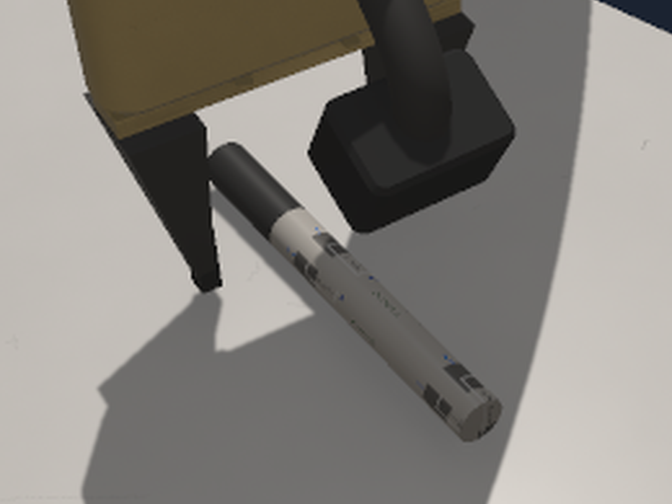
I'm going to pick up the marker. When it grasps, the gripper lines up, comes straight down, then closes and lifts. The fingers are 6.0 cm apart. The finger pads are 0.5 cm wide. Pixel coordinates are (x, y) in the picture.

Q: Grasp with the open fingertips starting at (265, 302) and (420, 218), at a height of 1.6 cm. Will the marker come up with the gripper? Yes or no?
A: No
